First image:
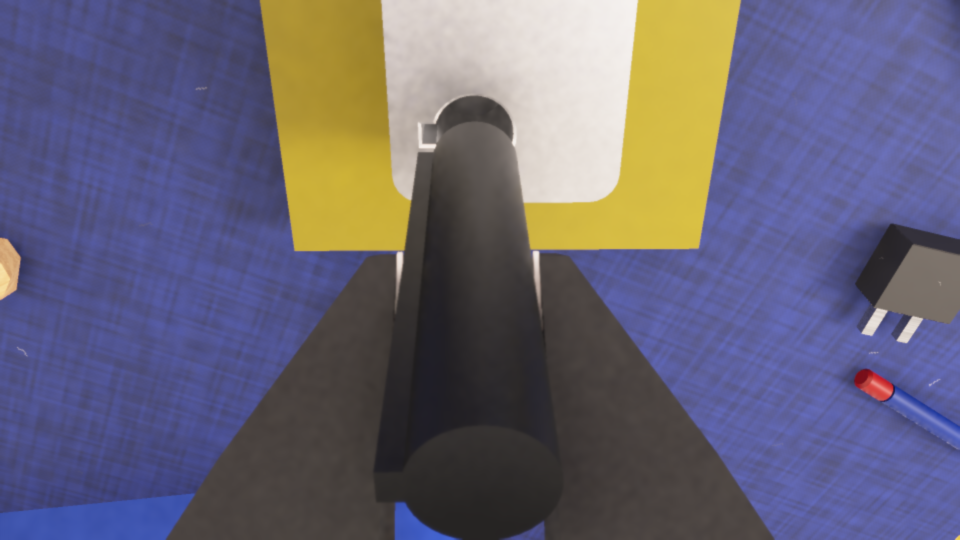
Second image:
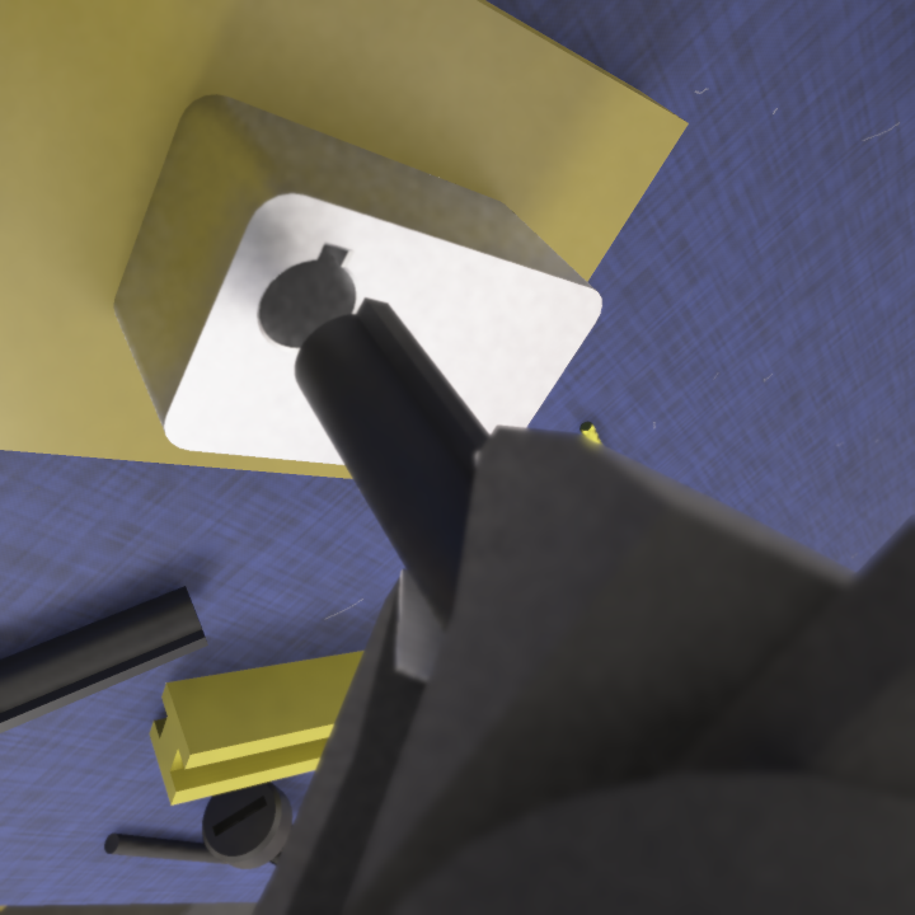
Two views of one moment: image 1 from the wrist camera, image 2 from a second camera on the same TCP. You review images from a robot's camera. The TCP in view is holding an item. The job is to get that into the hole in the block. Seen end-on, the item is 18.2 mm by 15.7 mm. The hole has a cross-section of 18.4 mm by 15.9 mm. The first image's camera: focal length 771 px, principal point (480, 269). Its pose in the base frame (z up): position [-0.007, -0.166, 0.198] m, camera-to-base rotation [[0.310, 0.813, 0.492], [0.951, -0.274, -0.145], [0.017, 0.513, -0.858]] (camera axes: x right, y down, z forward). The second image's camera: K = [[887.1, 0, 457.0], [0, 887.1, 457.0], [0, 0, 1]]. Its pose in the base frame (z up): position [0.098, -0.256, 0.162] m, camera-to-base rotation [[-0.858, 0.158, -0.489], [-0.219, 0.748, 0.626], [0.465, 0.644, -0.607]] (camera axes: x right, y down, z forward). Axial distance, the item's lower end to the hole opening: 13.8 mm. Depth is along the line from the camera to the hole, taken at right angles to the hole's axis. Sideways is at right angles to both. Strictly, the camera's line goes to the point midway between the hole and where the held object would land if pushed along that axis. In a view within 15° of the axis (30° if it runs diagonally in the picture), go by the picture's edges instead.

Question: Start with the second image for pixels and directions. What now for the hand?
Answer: It's lined up and straight, so slide it straight in.
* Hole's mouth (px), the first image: (474, 135)
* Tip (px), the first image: (474, 162)
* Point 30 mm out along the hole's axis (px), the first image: (475, 201)
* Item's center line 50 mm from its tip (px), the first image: (478, 317)
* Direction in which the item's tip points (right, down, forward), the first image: [-0.02, -0.52, 0.86]
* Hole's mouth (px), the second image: (310, 307)
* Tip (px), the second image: (345, 359)
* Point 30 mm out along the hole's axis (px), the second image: (391, 429)
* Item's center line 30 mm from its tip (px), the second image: (438, 498)
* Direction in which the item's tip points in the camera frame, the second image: [-0.46, -0.64, 0.61]
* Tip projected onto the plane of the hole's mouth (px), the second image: (310, 307)
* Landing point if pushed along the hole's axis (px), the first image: (474, 134)
